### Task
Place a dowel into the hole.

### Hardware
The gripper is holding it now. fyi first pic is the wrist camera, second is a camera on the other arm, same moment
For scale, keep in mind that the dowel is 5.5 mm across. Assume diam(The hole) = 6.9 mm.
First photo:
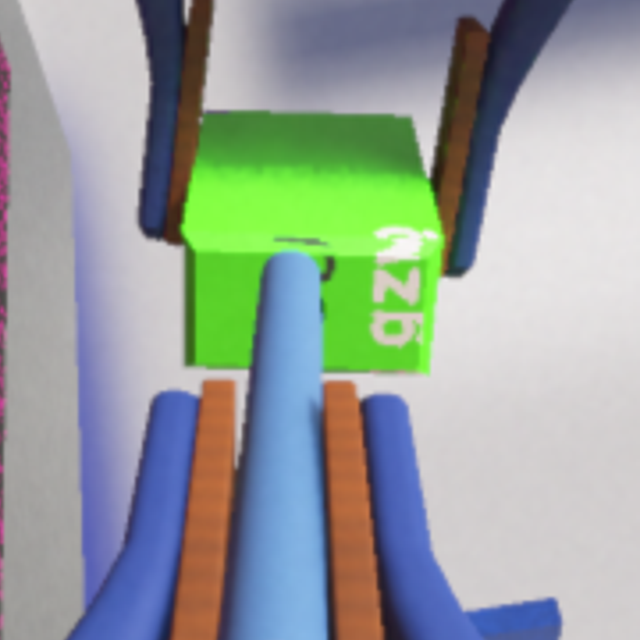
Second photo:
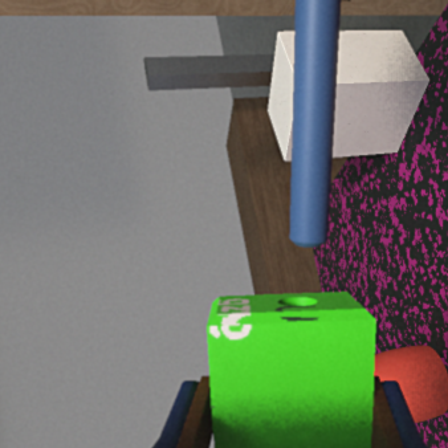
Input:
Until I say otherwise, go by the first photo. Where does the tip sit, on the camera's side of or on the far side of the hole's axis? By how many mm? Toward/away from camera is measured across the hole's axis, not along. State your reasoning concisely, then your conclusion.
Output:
The first photo: tip at (290, 276), hole at (292, 311)
The second photo: tip at (308, 243), hole at (297, 301)
Let g be the gap along the axis, d the offset away from the first photo's camera, and s the offset to the right in the first photo
s ≈ -0.2 mm
In the first photo it looks -3.3 mm out along the axis: 0.48 g + 0.88 d = -3.3
In the second photo it looks 8.4 mm out along the axis: 0.97 g + 0.22 d - 0.03 s = 8.4
Solving: g = 10.8 mm, d = -9.7 mm
Final answer: camera's side, 9.7 mm
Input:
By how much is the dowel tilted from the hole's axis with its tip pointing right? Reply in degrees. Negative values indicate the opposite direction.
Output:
1
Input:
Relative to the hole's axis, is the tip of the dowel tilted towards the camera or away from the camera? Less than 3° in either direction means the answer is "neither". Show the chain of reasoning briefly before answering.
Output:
If it were straight, the dowel would be seen about 27° from end-on
It's seen about 19° from end-on
Its tail end leans 27 - 19 = 8° towards the camera, so its tip points away from the camera
Final answer: away
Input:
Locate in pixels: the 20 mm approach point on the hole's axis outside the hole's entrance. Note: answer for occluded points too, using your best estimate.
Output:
(293, 419)
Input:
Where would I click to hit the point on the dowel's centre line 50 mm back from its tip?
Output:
(275, 567)
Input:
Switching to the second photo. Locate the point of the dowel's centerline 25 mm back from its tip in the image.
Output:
(316, 48)
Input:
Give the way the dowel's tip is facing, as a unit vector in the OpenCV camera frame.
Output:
[-0.02, 0.92, 0.39]
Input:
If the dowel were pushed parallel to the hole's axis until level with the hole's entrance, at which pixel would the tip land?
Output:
(308, 315)
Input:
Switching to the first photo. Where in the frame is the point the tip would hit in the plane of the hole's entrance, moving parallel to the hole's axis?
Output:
(290, 226)
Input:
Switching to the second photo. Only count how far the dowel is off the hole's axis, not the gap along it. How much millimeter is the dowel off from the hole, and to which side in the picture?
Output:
1.8 mm to the right
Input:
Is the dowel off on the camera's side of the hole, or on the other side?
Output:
the camera's side
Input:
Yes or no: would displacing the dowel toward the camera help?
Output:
No
